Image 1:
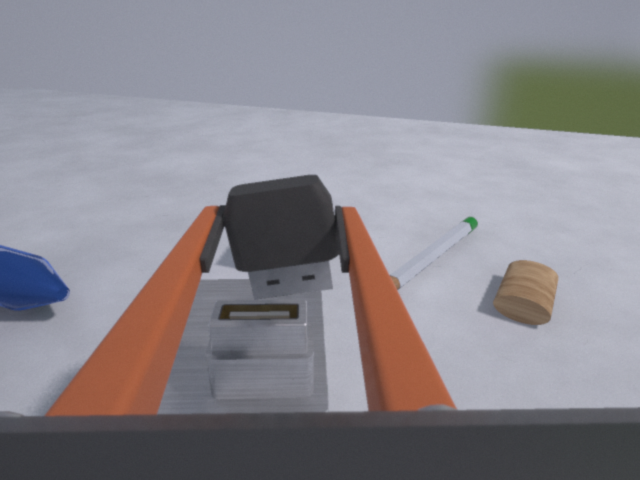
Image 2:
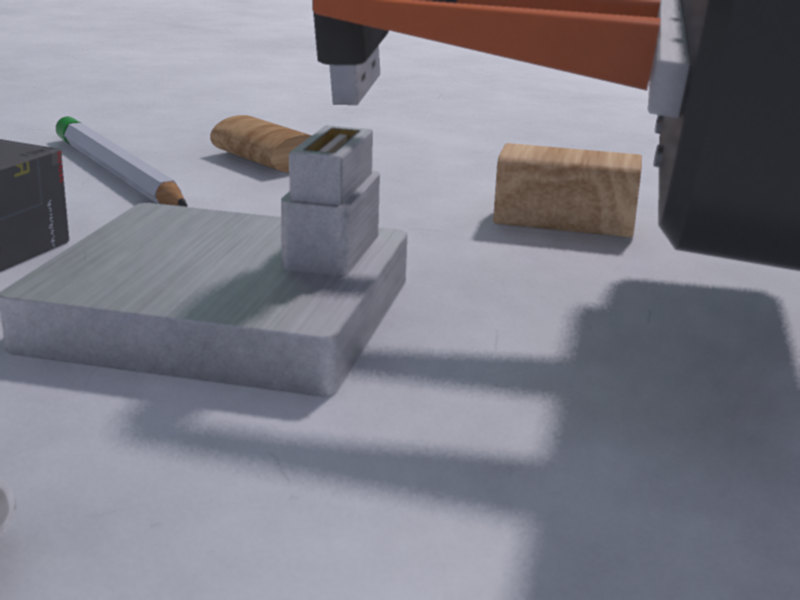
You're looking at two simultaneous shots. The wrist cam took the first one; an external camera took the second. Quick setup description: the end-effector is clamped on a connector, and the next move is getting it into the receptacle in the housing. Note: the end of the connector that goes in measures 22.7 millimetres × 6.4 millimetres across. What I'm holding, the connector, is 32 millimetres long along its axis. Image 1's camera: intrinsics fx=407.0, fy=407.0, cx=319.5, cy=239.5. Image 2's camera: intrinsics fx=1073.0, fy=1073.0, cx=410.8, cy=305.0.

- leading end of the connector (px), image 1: (294, 289)
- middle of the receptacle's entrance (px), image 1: (259, 311)
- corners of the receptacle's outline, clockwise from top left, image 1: (223, 305), (297, 304), (297, 318), (219, 319)
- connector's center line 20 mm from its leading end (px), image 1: (281, 226)
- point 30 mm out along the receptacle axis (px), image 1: (253, 223)
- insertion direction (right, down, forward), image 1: [-0.01, 0.89, 0.46]
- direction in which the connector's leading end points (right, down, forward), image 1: [0.14, 0.90, 0.42]
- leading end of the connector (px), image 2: (357, 89)
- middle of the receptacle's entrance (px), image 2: (332, 139)
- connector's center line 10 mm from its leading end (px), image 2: (354, 49)
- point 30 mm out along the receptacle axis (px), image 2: (334, 12)
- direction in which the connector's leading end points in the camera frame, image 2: [0.04, 0.86, 0.50]
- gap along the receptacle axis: 10.3 mm
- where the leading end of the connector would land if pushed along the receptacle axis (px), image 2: (356, 131)
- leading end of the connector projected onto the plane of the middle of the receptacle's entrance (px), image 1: (294, 317)

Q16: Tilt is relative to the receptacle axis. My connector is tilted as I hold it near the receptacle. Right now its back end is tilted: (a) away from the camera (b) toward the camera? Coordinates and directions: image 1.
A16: a

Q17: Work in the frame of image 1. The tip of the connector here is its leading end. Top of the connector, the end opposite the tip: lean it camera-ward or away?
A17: Camera-ward

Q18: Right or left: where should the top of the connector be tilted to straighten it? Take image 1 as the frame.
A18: right

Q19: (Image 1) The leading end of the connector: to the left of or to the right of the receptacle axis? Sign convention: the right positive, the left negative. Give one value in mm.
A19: 10.6

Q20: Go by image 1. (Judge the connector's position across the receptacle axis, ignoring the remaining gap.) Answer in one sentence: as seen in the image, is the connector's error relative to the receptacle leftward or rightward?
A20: Its error is rightward.

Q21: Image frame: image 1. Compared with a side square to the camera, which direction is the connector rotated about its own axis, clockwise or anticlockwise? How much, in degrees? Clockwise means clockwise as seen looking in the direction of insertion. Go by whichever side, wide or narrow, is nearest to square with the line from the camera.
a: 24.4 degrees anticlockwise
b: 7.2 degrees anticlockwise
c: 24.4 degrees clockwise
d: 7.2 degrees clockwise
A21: d

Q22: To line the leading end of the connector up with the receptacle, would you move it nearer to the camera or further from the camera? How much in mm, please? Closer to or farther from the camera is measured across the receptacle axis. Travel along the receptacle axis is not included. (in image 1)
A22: 4.0 mm further

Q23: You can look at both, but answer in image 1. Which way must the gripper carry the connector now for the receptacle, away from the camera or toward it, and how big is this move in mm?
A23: Away from the camera, 4.0 mm.
